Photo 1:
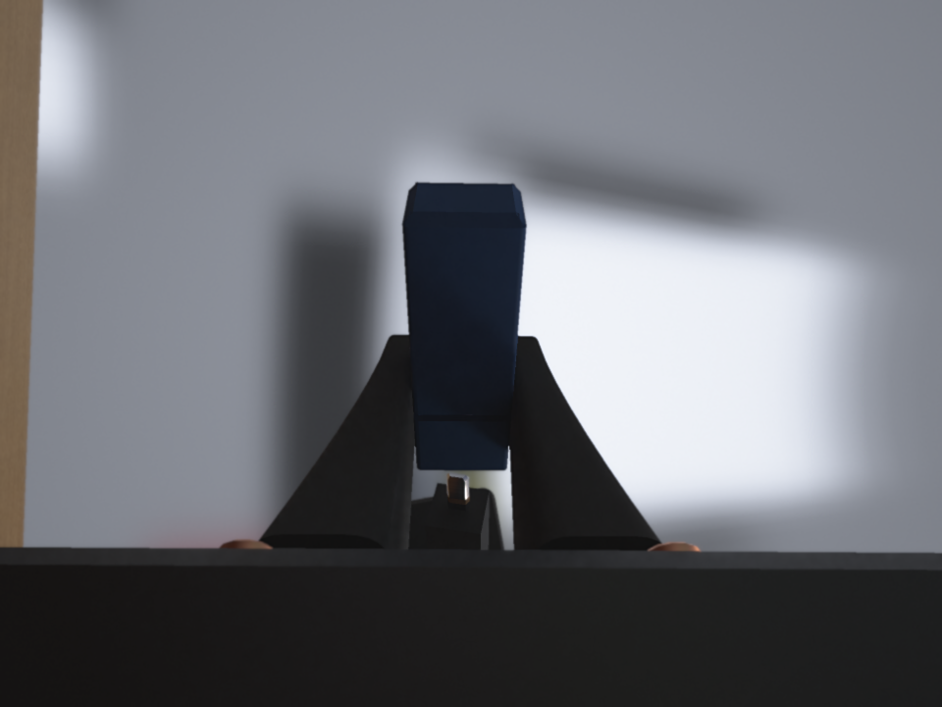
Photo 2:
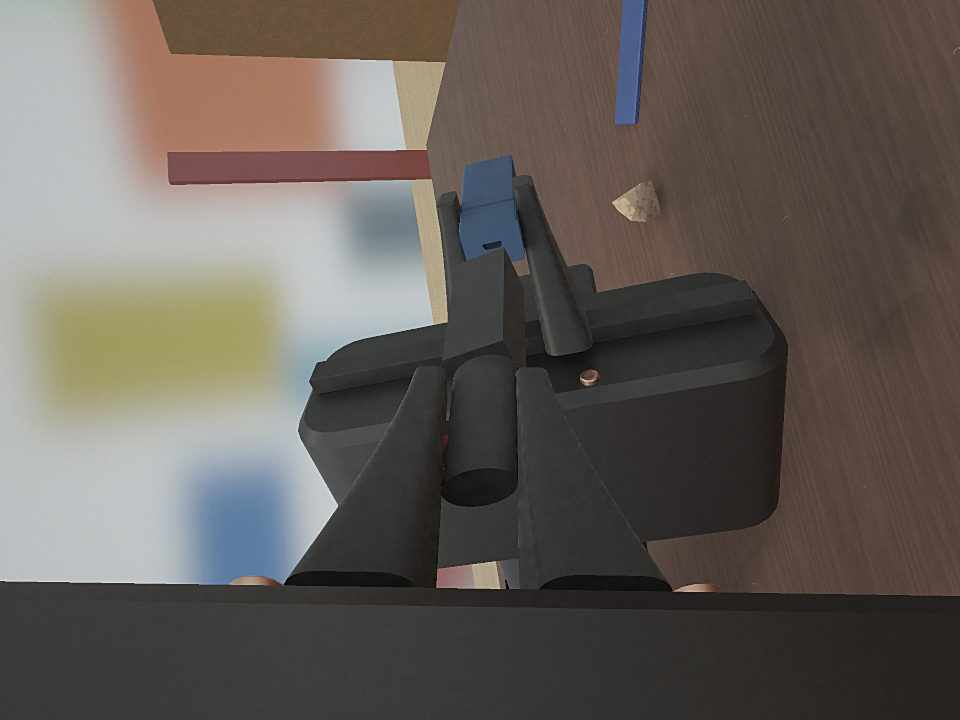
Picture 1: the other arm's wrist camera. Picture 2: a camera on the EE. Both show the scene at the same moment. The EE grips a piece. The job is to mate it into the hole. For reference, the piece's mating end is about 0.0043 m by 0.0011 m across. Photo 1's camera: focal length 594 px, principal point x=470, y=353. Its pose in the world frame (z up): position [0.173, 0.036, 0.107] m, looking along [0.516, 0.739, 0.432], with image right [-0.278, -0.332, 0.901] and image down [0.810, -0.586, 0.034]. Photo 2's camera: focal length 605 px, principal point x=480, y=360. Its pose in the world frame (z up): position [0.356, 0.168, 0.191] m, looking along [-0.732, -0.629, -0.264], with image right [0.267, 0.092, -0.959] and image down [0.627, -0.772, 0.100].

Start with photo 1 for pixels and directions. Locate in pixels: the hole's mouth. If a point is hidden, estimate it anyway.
x=462, y=444
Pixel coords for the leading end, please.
x=456, y=475
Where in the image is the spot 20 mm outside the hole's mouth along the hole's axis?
x=461, y=520
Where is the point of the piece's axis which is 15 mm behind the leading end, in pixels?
x=458, y=524
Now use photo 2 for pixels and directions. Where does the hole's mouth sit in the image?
x=492, y=245
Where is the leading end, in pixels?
x=491, y=254
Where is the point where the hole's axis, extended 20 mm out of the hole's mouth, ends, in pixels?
x=493, y=291
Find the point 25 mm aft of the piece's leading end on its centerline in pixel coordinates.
x=487, y=320
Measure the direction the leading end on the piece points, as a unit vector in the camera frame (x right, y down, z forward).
[0.04, -0.62, 0.78]
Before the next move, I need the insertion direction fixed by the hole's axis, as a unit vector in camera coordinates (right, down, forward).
[0.01, -0.63, 0.78]
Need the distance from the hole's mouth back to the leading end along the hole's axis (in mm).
13.9 mm
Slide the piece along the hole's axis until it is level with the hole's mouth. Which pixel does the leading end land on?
x=490, y=224
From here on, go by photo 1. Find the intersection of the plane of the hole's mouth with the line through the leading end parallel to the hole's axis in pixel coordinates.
x=457, y=420
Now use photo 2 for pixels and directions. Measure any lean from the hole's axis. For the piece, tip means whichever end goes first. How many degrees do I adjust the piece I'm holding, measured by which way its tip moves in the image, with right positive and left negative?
-2°
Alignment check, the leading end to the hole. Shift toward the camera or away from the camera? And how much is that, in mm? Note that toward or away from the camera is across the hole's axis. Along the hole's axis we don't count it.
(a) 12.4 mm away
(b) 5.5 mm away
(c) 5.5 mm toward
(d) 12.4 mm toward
b
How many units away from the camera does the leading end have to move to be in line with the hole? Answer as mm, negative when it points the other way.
+5.5
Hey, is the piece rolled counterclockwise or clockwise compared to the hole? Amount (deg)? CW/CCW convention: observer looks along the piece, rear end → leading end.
counterclockwise, 10°
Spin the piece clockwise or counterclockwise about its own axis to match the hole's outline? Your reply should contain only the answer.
clockwise
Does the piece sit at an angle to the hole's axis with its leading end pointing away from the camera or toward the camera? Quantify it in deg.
away, 1°
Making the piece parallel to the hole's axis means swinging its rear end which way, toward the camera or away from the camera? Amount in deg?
away, 1°
